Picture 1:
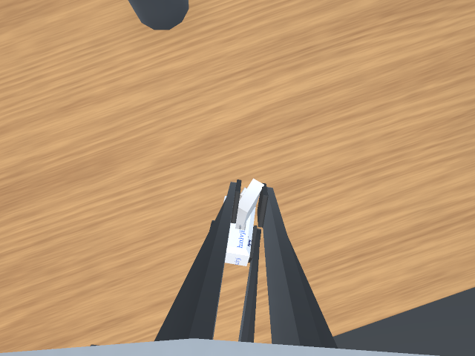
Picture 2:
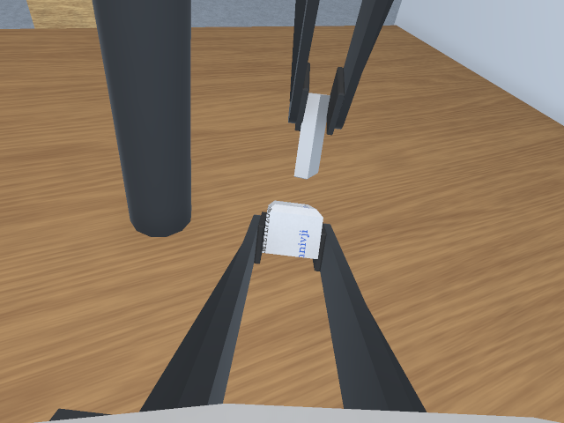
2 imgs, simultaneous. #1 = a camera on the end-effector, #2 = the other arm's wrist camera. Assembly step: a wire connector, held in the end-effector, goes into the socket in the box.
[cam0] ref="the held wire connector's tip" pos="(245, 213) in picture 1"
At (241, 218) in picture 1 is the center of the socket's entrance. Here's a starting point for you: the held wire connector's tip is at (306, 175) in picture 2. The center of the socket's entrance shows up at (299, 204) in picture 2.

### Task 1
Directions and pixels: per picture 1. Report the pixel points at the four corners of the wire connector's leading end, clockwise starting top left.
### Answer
(247, 200), (255, 205), (243, 226), (234, 221)
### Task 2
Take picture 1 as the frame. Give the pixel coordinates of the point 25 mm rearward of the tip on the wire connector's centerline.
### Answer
(249, 197)
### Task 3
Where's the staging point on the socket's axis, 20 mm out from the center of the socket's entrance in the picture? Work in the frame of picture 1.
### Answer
(246, 198)
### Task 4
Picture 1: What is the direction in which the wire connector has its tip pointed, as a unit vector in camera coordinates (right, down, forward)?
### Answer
[-0.05, 0.38, 0.92]
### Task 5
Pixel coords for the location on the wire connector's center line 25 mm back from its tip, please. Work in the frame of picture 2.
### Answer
(317, 104)
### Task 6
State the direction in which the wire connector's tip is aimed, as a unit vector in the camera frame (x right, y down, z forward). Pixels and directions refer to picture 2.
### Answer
[-0.13, 0.94, 0.32]
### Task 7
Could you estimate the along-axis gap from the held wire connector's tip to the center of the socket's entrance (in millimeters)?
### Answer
11 mm
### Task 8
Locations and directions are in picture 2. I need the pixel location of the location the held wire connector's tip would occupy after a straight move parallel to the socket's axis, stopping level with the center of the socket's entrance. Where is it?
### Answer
(302, 205)
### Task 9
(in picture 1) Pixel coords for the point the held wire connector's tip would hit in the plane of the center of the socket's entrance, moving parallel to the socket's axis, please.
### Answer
(242, 224)
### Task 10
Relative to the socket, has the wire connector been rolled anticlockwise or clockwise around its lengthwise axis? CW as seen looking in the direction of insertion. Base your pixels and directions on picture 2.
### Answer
Clockwise
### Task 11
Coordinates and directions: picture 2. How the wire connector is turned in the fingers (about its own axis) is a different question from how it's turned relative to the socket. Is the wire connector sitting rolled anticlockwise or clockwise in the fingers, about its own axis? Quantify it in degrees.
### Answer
Clockwise, 23°
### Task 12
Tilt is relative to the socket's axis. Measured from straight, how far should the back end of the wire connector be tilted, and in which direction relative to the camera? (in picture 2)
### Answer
15°, away from the camera
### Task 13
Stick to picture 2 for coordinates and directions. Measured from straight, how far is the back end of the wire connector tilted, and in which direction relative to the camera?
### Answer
15°, toward the camera
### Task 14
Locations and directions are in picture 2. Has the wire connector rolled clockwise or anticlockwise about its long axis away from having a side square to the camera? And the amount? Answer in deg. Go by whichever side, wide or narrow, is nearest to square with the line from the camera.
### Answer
Clockwise, 17°
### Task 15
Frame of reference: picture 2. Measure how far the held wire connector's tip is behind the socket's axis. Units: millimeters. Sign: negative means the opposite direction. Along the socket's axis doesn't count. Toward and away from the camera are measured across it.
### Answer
-3
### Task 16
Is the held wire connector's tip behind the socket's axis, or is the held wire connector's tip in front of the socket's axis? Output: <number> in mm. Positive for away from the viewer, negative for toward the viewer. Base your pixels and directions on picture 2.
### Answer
-3
